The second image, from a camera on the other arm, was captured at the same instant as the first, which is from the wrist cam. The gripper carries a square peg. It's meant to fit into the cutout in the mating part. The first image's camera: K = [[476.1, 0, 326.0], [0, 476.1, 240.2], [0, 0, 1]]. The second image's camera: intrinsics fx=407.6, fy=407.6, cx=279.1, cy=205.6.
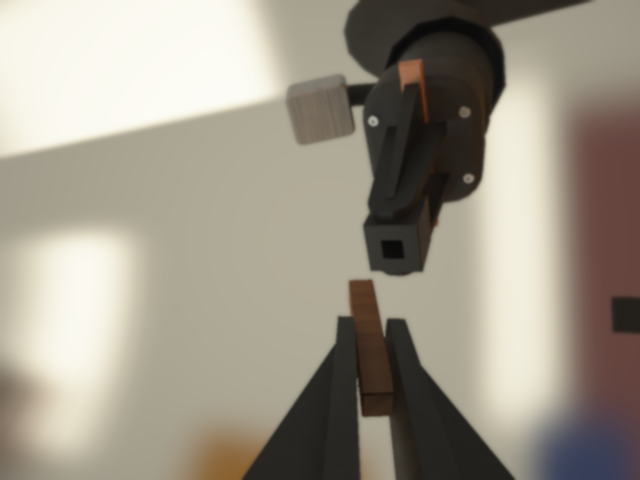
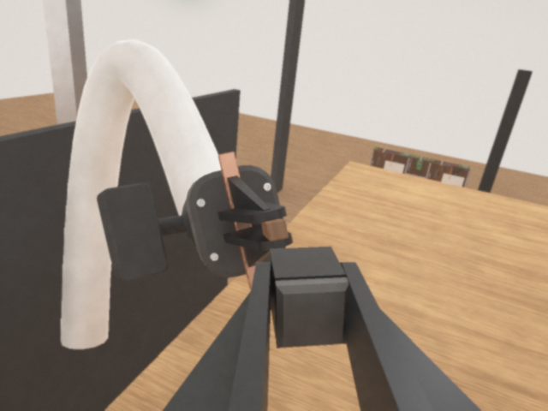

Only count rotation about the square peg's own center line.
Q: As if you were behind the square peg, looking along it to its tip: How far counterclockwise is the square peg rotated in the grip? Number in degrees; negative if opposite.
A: 2
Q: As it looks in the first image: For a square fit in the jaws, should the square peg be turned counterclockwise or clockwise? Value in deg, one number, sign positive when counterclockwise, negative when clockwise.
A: -2
